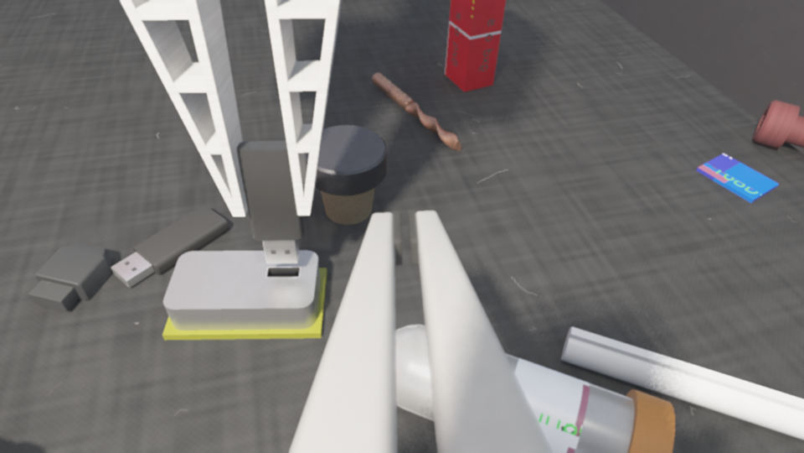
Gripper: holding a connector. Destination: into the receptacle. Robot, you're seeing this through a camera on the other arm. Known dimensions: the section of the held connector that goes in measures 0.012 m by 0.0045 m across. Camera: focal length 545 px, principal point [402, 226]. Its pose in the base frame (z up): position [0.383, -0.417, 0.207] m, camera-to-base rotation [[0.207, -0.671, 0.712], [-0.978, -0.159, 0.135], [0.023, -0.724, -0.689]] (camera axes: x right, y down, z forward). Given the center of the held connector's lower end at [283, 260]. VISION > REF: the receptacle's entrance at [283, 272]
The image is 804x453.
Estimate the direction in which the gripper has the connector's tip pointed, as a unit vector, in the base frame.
[-0.15, -0.06, -0.99]

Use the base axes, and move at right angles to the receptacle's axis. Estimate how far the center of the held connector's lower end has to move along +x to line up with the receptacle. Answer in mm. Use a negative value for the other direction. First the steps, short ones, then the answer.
Move right ≈ -0.8 mm, along [0.48, -0.88, 0.00]
Move to the far side ≈ 0.3 mm, along [0.88, 0.48, 0.00]
x: -0.8 × 0.48 + 0.3 × 0.88 = -0.1 mm
Answer: -0.1

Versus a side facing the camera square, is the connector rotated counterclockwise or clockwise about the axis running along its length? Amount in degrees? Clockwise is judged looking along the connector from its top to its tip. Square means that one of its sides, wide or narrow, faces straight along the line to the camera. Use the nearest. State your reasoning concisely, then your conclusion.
Across its tip, its midline runs from [267, 260] to [298, 260]
Square to the camera, that would run from [267, 263] to [298, 257]
So it's rolled about 14° clockwise
Answer: 14° clockwise

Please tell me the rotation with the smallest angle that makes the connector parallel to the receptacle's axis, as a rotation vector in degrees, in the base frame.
[3, -8, 0]

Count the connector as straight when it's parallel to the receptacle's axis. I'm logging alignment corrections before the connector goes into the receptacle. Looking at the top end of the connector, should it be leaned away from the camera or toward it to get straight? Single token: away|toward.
toward

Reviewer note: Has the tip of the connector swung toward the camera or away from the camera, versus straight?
The tip has swung 9° toward the camera.

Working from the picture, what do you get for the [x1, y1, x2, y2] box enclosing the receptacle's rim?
[266, 267, 300, 277]

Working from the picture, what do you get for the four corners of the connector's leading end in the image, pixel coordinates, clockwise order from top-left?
[268, 257], [299, 256], [298, 263], [266, 264]

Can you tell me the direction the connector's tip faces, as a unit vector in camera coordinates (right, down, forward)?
[0.00, 0.82, 0.57]

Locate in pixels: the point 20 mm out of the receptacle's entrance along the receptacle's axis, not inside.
[276, 236]

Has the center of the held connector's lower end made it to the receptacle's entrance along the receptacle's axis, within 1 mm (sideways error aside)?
No

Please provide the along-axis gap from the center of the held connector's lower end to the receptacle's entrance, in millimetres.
6.9

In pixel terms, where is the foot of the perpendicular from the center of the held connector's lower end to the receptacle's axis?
[281, 260]

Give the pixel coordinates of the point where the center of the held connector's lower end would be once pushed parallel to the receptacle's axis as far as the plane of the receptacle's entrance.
[285, 272]
